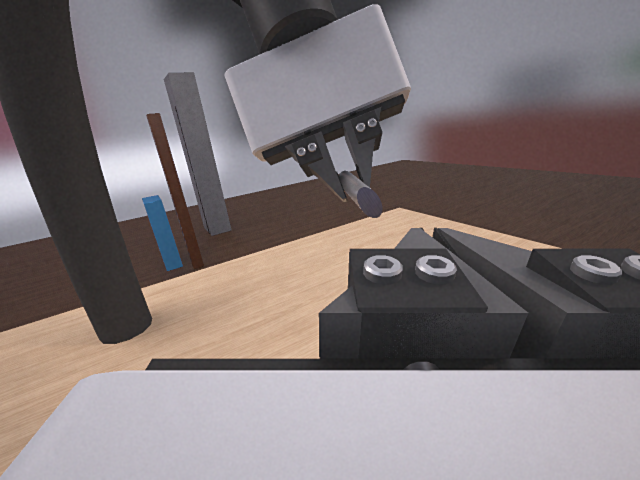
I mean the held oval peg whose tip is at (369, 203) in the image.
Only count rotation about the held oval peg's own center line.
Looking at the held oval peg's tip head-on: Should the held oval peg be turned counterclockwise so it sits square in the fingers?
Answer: No
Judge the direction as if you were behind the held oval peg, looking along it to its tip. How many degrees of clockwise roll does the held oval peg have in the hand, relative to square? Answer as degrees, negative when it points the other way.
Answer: 14
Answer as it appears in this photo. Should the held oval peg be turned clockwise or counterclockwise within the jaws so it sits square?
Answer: Clockwise
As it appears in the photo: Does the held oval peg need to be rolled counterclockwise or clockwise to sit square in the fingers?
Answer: Clockwise
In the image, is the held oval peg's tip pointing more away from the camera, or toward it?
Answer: Toward
